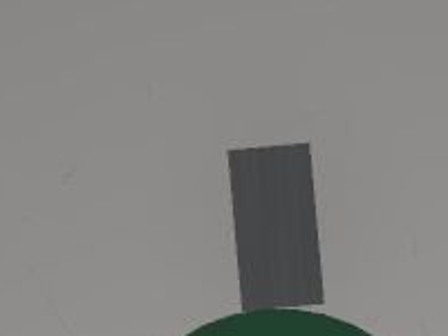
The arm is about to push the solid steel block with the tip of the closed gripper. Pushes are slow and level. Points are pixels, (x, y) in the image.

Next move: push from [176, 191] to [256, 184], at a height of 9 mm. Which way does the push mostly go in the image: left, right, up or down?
right

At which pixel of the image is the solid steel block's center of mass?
[277, 226]

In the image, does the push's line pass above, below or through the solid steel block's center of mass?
Above it

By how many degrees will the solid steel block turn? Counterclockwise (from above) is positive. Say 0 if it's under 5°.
-22
